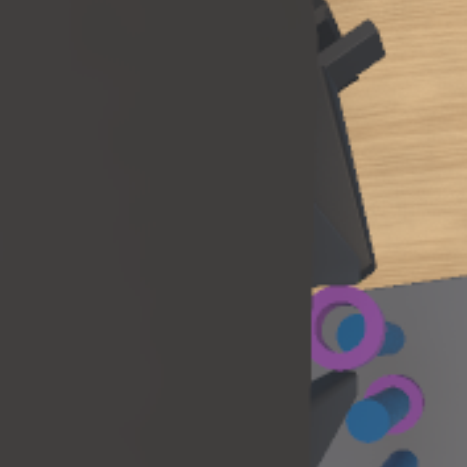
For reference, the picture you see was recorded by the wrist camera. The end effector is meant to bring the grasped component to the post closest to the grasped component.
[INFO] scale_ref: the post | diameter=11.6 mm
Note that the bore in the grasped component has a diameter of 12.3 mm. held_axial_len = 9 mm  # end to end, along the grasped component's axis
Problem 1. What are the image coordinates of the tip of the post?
[357, 335]
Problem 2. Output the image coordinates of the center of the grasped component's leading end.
[345, 329]
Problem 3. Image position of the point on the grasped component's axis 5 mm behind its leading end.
[342, 328]
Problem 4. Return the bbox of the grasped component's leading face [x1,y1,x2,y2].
[306, 289, 386, 370]
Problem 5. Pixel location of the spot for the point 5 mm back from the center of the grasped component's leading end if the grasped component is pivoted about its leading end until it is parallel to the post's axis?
[341, 329]
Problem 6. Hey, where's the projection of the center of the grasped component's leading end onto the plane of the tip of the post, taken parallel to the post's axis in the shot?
[352, 330]
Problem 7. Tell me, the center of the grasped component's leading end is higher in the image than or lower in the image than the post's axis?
Higher
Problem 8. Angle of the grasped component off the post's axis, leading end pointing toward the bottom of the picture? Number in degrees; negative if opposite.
+2
